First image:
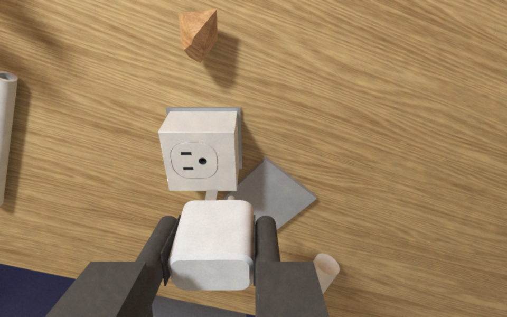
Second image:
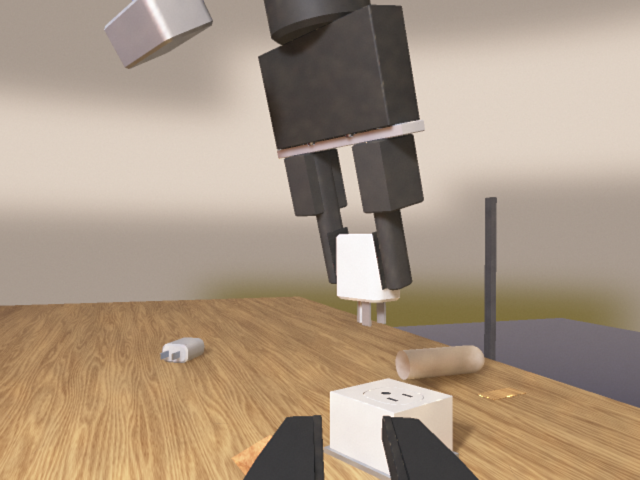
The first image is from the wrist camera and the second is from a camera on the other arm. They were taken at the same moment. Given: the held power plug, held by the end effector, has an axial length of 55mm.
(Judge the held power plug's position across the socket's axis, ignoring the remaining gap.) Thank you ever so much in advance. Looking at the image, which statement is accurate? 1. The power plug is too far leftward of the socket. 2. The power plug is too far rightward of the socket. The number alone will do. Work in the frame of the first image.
2

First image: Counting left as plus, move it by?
22.6 mm
